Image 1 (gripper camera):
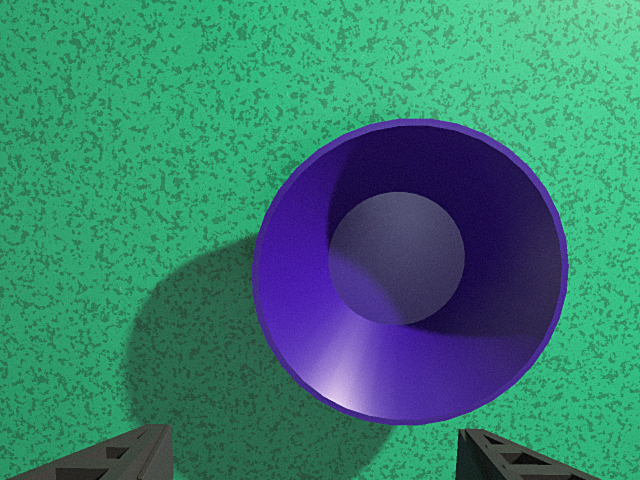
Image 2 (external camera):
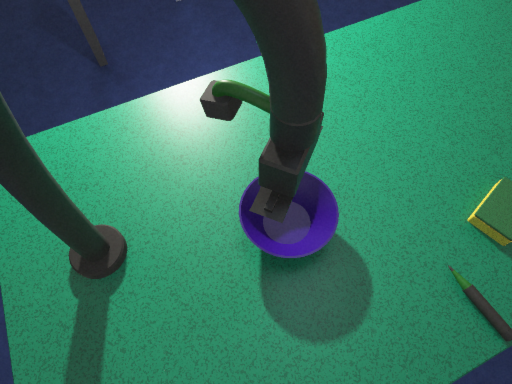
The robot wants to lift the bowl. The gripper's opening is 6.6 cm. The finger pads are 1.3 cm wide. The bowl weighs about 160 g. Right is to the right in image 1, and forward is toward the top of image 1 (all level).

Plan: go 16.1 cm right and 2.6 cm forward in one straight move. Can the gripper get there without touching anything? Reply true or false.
true
